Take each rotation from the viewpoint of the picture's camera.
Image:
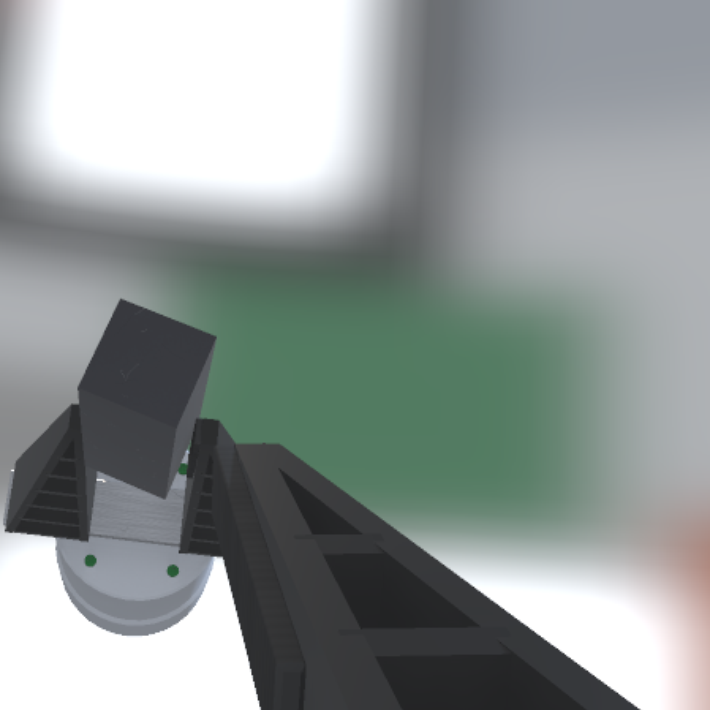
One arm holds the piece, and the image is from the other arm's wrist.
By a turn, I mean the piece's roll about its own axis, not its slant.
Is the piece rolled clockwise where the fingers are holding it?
yes
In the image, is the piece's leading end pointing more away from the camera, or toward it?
toward
